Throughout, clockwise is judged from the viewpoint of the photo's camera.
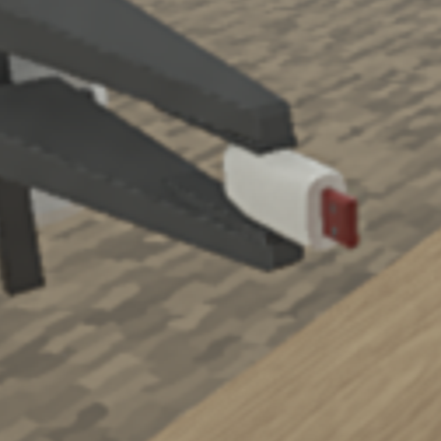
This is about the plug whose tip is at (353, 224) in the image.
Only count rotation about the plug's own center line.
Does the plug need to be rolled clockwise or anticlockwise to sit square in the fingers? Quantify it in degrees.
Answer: 2° anticlockwise
